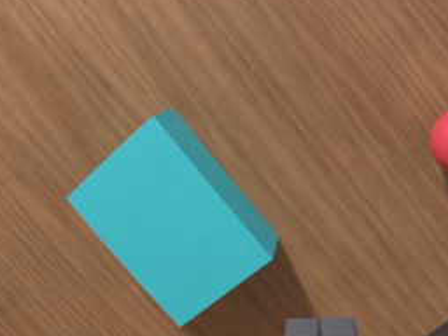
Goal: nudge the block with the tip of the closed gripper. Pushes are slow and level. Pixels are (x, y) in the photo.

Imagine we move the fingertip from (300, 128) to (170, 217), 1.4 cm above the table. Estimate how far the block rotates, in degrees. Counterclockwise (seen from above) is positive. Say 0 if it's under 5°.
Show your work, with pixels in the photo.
In the photo, it goes mostly left.
The center of mass is at (174, 217).
The push's line passes through the center of mass.
Pushing left, through the center of mass, slides it with almost no turn.
Answer: 0
